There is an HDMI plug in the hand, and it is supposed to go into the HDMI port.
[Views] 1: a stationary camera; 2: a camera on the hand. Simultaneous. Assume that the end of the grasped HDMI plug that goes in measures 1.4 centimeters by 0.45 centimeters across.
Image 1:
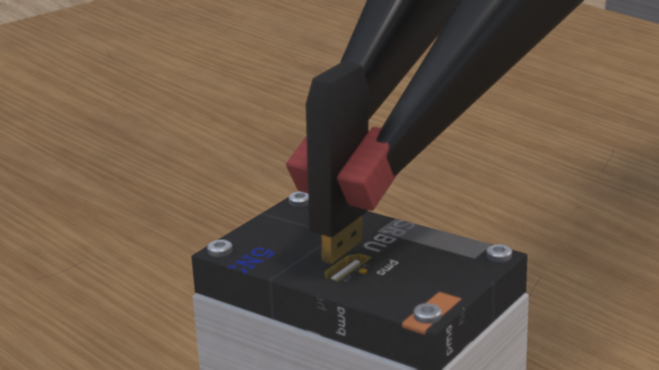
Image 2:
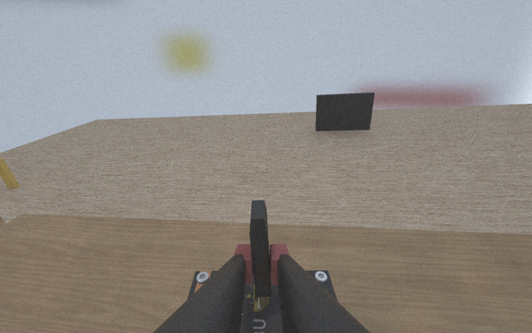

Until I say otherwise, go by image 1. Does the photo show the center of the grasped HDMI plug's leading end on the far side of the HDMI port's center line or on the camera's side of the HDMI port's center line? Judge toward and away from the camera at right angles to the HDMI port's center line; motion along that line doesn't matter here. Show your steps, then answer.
Image 1: tip at (339, 250), HDMI port at (345, 266)
Image 2: tip at (264, 294), HDMI port at (259, 296)
Let g be the gap along the axis, d the offset away from image 1's camera, and s the offset to the right in image 1
s ≈ -1.3 mm
In image 1 it looks 4.2 mm out along the axis: 0.88 g + 0.48 d = 4.2
In image 2 it looks 1.0 mm out along the axis: 0.57 g - 0.67 d - 0.48 s = 1.0
Solving: g = 3.5 mm, d = 2.4 mm
=> far side

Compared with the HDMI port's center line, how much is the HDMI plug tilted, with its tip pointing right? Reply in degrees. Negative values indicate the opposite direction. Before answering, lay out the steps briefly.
Tip at (339, 250)
50 mm back along its center line: (337, 73)
If it were straight, that would be at (332, 68)
The difference has a component of 4.4 px right
At about 4.15 px/mm, that's 4.4 / 4.15 = 1.1 mm
Its rear end leans asin(1.1 / 50) = 1° that way, so its tip points left
=> -1

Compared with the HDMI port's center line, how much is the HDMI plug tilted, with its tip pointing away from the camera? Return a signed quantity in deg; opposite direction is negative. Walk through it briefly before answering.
If it were straight, the HDMI plug would be seen about 62° from end-on
It's seen about 58° from end-on
Its rear end leans 62 - 58 = 4° towards the camera, so its tip points away from the camera
=> 4

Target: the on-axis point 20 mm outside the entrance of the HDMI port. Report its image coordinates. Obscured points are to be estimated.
(343, 196)

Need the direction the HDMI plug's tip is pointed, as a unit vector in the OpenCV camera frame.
[0.02, 0.88, 0.48]

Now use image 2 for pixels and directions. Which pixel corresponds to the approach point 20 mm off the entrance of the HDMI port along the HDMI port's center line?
(259, 268)

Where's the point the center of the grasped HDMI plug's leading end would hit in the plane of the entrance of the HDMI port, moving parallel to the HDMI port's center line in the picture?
(264, 298)

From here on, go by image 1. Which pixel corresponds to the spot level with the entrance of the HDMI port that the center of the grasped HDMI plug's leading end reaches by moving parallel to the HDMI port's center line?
(340, 262)
